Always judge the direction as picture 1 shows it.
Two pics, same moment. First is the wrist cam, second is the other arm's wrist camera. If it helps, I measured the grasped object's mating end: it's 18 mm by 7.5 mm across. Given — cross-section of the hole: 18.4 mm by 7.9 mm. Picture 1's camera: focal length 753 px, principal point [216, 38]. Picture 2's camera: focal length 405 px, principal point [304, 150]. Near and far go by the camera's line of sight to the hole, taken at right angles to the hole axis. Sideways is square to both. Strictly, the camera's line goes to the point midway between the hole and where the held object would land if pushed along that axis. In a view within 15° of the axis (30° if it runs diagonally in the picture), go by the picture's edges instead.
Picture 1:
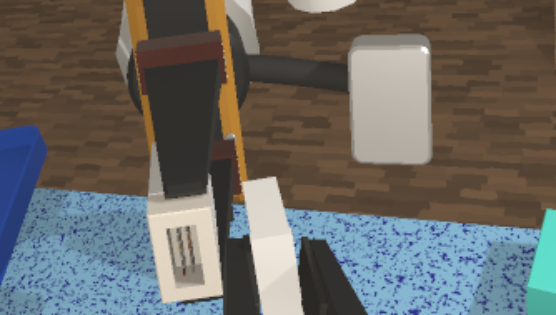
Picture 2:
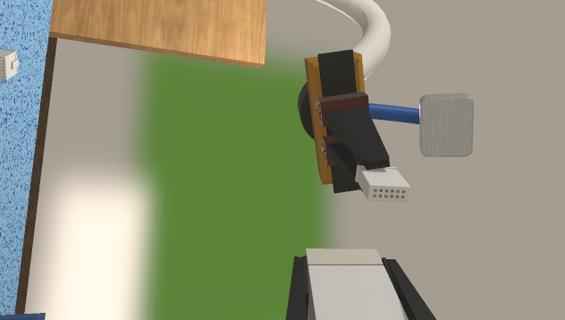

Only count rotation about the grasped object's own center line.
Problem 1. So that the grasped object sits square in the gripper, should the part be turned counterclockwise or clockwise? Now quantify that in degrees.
Clockwise, 12°
